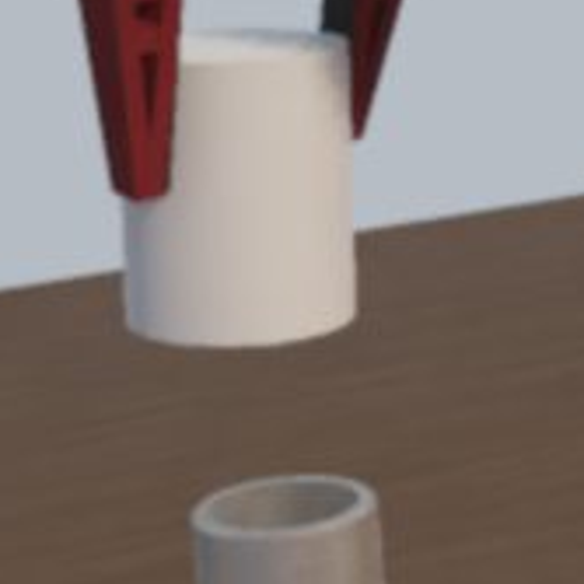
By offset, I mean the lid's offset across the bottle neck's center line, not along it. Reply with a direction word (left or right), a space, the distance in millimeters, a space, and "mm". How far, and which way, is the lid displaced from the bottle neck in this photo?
left 2.8 mm
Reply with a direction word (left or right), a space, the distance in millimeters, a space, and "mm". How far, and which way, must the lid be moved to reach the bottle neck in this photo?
right 2.8 mm
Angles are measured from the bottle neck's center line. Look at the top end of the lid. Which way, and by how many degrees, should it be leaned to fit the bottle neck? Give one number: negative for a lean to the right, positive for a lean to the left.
+3.5°
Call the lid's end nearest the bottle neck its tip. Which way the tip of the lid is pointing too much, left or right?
It points too much to the left.
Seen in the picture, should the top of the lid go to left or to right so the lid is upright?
left
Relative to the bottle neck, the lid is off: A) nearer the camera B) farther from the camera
B
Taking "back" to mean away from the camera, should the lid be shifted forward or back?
forward
